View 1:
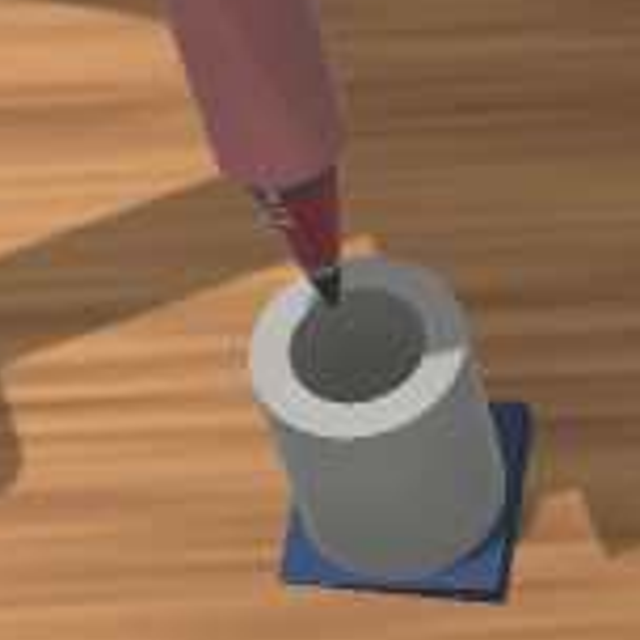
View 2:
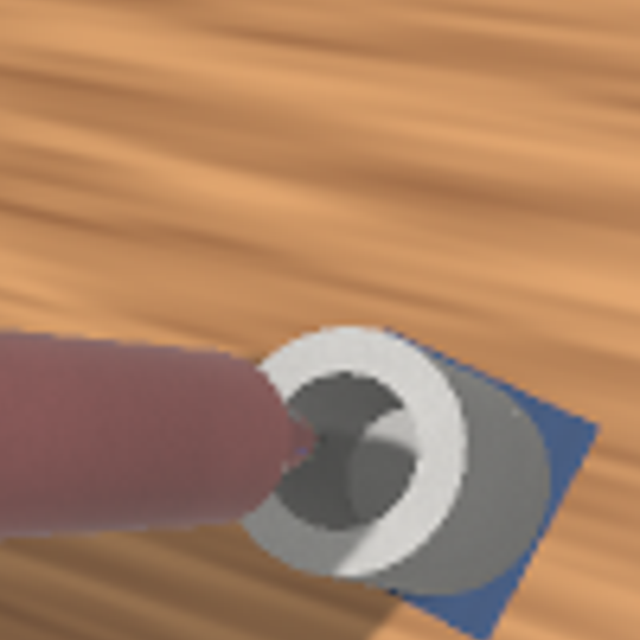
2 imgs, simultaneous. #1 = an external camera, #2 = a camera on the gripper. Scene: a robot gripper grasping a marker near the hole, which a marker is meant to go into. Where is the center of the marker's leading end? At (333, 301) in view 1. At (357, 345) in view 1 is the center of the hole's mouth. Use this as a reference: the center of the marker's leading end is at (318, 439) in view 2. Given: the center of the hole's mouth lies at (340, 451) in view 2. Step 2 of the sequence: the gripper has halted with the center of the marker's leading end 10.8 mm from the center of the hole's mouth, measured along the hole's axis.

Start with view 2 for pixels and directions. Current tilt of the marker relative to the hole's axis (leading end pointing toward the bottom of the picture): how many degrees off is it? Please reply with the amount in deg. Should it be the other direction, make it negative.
-6

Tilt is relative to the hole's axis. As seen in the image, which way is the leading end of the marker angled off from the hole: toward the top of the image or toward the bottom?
top

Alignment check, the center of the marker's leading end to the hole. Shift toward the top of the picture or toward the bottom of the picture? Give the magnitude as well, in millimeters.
Down, 0.5 mm
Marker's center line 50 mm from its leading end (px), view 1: (246, 25)
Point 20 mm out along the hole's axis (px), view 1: (329, 256)
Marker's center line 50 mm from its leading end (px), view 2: (123, 436)
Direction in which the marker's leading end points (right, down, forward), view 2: [0.56, 0.00, 0.83]
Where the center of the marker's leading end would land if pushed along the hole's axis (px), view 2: (351, 450)
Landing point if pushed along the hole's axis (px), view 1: (347, 349)

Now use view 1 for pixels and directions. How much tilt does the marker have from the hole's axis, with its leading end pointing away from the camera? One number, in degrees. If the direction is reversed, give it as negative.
-7

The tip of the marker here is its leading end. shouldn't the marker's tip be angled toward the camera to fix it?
no
